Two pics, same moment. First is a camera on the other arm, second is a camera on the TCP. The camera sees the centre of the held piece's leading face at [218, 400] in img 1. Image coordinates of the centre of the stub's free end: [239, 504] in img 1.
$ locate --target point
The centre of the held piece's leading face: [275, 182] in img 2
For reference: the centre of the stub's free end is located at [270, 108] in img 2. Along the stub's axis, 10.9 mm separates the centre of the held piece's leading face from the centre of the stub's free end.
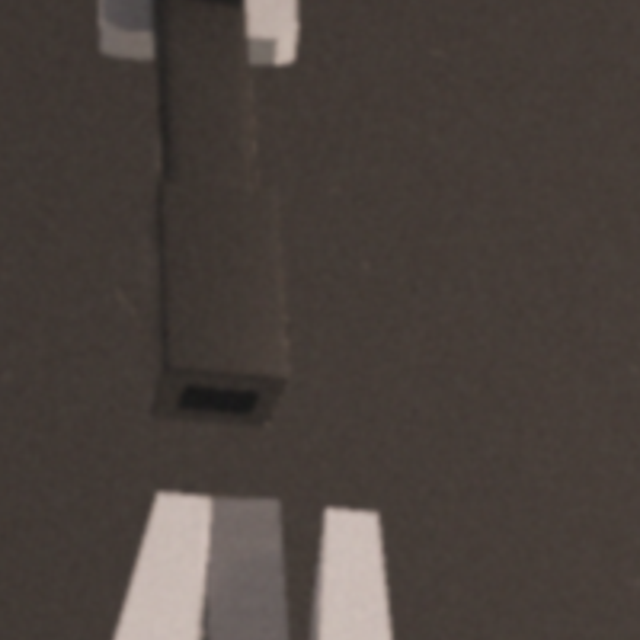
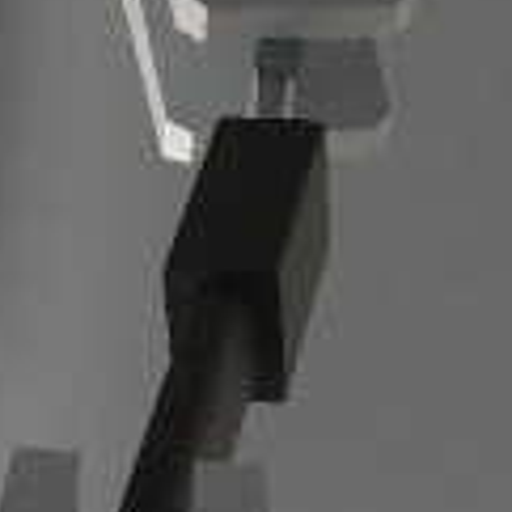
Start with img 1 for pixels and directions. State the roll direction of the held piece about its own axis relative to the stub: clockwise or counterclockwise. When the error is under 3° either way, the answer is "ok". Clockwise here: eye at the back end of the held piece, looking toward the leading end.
Counterclockwise
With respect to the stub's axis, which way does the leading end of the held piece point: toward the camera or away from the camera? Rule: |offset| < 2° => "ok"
Away
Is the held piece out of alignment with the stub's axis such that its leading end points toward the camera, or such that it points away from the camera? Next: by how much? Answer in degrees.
5° away
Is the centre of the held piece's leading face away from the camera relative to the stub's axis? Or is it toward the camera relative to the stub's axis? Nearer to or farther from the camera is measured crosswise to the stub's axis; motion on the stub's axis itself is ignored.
Away
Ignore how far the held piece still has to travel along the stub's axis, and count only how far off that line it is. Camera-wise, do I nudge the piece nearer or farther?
nearer
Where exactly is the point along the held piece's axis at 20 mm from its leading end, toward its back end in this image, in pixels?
[208, 198]
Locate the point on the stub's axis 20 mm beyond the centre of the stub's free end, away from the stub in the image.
[228, 302]
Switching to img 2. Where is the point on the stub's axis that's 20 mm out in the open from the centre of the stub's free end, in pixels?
[242, 269]
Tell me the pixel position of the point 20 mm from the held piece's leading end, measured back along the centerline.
[220, 351]
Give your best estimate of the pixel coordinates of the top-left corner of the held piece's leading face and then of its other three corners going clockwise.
[216, 114], [326, 118], [331, 247], [227, 242]
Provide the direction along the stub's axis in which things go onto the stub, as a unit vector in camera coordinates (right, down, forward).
[0.12, -0.74, 0.66]
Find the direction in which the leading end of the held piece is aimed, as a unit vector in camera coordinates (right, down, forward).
[0.21, -0.72, 0.66]
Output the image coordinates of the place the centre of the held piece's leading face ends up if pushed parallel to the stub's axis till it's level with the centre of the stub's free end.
[289, 97]
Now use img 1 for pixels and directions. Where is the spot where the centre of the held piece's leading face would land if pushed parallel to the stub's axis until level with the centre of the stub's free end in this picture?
[223, 513]
